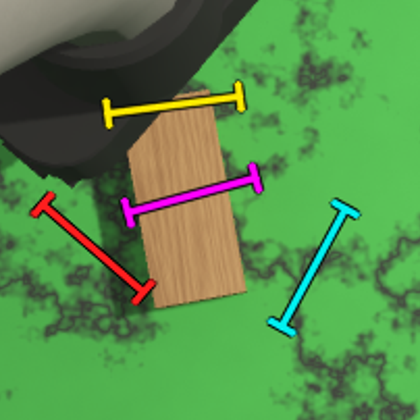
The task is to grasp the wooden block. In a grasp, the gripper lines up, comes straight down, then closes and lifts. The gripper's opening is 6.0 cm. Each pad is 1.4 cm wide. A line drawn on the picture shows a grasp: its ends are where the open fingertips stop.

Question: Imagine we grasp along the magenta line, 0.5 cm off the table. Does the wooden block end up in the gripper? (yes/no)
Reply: yes
